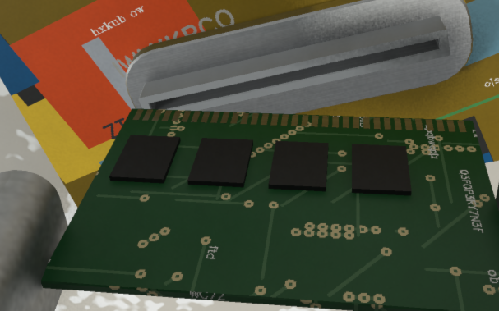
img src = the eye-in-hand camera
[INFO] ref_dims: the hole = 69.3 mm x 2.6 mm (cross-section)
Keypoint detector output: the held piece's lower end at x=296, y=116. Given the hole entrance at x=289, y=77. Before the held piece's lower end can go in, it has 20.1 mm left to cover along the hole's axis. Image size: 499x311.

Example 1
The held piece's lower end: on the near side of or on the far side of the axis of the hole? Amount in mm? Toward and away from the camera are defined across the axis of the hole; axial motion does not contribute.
3.0 mm to the near side
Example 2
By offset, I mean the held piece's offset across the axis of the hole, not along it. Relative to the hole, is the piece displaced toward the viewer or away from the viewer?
Toward the viewer
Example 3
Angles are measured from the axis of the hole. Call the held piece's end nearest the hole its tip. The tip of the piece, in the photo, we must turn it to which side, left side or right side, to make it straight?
left
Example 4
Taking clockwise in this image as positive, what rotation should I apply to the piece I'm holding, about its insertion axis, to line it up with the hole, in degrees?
-13°
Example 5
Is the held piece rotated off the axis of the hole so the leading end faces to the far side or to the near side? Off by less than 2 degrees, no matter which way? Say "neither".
neither
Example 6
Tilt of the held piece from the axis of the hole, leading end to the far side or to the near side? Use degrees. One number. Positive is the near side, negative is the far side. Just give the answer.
+1
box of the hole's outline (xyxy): [151, 39, 438, 112]
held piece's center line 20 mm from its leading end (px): x=287, y=186
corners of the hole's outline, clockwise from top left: x=151, y=103, x=436, y=39, x=438, y=49, x=154, y=112
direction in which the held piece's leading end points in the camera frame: [0.11, -0.53, 0.84]
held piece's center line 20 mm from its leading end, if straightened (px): x=298, y=184
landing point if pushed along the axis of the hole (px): x=295, y=66
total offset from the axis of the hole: 3.2 mm
